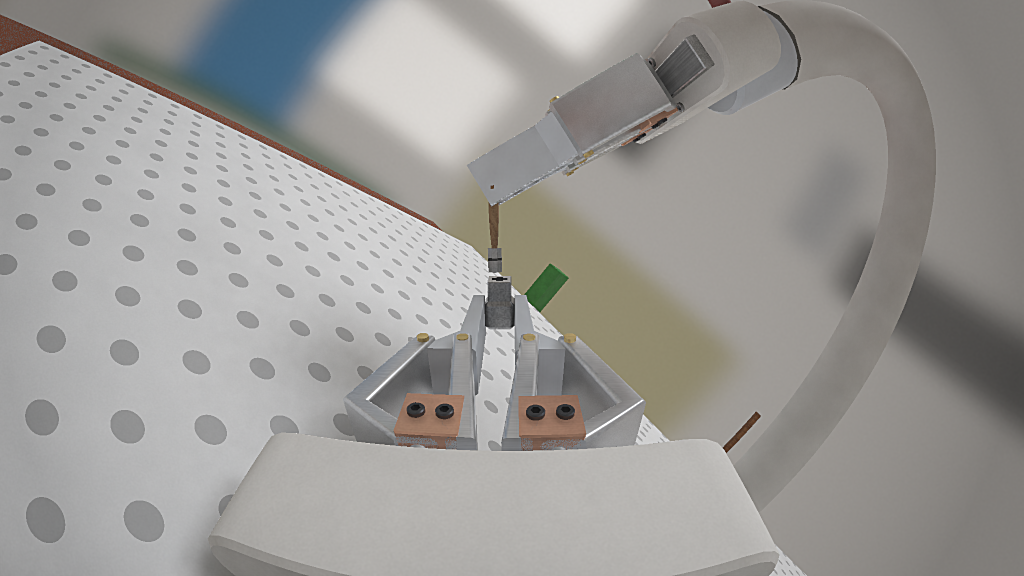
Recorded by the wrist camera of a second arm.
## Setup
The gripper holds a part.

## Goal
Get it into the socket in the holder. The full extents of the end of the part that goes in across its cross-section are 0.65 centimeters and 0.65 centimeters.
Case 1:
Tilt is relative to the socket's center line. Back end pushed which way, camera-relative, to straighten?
Toward the camera.
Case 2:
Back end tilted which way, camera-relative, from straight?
Away from the camera.
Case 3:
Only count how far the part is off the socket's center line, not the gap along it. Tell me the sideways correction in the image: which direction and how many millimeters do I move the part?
Right, 2.1 mm
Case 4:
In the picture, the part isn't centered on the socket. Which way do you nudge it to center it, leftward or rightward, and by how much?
Rightward, 2.1 mm
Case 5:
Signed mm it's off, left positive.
2.1 mm
